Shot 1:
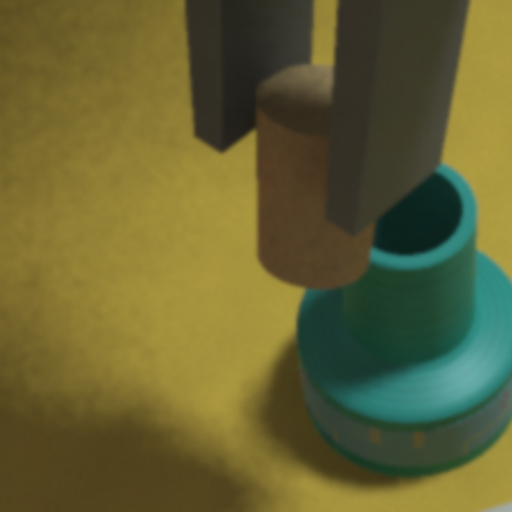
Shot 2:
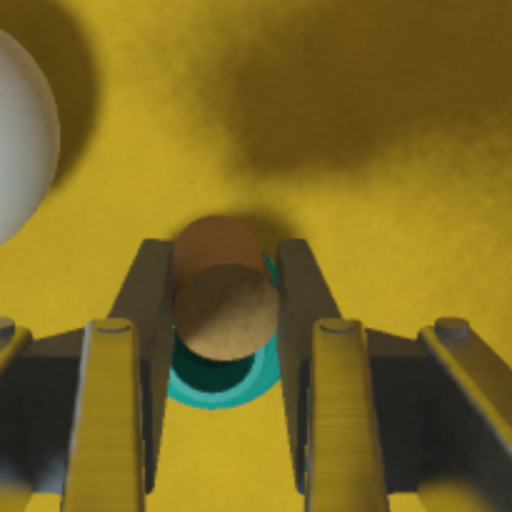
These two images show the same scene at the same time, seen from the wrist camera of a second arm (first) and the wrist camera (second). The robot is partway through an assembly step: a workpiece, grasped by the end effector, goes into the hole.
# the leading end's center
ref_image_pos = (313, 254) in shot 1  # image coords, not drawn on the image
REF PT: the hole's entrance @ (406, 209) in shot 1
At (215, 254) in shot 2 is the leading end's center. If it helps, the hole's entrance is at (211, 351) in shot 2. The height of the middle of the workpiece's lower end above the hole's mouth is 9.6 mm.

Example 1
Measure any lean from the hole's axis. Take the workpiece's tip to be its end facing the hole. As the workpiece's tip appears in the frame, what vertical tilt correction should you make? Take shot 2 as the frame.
Tip tilted down
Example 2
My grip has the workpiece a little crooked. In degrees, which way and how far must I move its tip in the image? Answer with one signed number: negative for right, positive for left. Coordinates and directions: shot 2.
-5°
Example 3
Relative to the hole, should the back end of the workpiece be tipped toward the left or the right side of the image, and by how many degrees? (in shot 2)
Toward the left side, 5 degrees
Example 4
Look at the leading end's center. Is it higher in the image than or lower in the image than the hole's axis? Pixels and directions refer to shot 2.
higher
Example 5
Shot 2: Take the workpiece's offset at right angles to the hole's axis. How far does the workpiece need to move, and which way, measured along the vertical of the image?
21.2 mm toward the bottom
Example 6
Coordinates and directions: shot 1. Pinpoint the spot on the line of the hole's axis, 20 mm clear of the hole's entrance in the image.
(403, 121)
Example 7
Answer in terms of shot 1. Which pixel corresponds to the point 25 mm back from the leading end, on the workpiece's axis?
(323, 104)
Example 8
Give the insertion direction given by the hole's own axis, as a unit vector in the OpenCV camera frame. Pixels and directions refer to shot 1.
[0.02, 0.40, 0.91]
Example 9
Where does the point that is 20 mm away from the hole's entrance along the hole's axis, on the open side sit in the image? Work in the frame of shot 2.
(210, 371)
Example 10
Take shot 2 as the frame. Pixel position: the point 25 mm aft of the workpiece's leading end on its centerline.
(226, 311)
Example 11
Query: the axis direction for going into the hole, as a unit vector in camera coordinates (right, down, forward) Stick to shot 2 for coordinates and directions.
[0.00, -0.06, 1.00]
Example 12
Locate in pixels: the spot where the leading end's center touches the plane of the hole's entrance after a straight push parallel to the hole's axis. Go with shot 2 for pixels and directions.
(216, 250)
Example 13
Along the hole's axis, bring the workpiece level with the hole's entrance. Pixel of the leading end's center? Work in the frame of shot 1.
(317, 293)
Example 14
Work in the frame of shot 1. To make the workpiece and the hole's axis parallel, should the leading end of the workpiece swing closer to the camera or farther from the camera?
farther
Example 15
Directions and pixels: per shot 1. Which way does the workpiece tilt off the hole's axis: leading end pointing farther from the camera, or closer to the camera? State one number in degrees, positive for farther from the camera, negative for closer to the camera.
-17
